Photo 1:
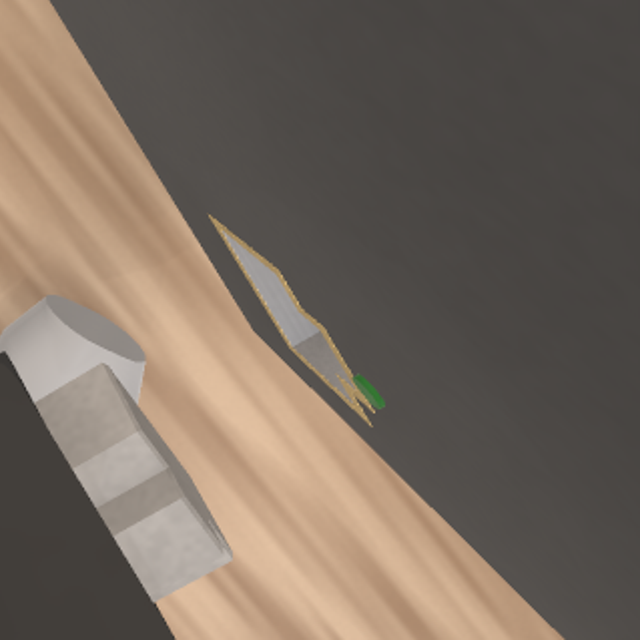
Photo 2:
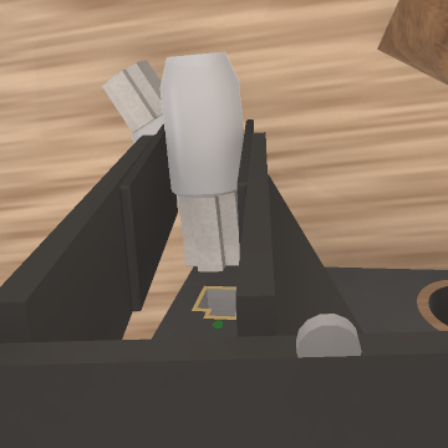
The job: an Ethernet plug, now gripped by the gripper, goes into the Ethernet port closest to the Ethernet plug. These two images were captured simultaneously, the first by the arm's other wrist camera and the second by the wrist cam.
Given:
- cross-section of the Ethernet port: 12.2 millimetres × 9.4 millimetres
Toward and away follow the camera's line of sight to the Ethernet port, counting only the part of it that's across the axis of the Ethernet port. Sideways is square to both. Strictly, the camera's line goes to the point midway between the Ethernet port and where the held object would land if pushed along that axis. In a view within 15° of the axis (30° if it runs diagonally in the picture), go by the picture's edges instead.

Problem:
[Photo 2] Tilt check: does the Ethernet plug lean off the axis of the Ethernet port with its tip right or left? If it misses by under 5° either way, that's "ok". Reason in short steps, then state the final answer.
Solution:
Tip at (218, 258)
30 mm back along its center line: (202, 114)
If it were straight, that would be at (206, 115)
The difference has a component of 4.1 px left
At about 5.09 px/mm, that's 4.1 / 5.09 = 0.8 mm
Its rear end leans asin(0.8 / 30) = 2° that way, so its tip points right
Answer: ok

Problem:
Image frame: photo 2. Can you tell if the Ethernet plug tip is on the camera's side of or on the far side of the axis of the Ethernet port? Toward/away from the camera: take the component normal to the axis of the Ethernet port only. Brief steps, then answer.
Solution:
Photo 2: tip at (218, 258), Ethernet port at (228, 299)
Photo 1: tip at (167, 454), Ethernet port at (285, 313)
Let g be the gap along the axis, d the offset away from photo 2's camera, and s the offset to the right in photo 2
s ≈ -1.5 mm
In photo 2 it looks 7.7 mm out along the axis: 0.84 g + 0.55 d = 7.7
In photo 1 it looks 11.7 mm out along the axis: 0.98 g + 0.16 d - 0.07 s = 11.7
Solving: g = 12.7 mm, d = -5.4 mm
Answer: Camera's side

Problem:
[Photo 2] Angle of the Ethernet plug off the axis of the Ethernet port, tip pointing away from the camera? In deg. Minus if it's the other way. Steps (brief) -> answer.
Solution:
Tip at (218, 258)
30 mm back along its center line: (202, 114)
If it were straight, that would be at (206, 115)
The difference has a component of 2.0 px away from the camera
At about 1.03 px/mm, that's 2.0 / 1.03 = 1.9 mm
Its rear end leans asin(1.9 / 30) = 4° that way, so its tip points towards the camera
Answer: -4

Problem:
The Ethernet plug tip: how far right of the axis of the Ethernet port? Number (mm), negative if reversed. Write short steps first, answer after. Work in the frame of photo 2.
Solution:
Tip at (218, 258), Ethernet port at (228, 299)
Gap along the axis ≈ 12.7 mm
Pushed straight in, it lands at (223, 315)
Its miss has a component of 6.8 px left
Scale that way ≈ 4.71 px/mm
Offset = 6.8 / 4.71 = 1.4 mm
Answer: -1.4
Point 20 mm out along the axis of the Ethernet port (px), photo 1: (50, 451)
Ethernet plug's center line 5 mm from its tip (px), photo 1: (103, 491)
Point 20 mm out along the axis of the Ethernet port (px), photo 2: (221, 213)
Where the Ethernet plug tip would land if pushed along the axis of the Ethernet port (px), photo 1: (336, 357)

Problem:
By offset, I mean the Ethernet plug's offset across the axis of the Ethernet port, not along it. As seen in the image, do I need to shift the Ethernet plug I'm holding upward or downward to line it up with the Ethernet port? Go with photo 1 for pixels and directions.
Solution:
upward
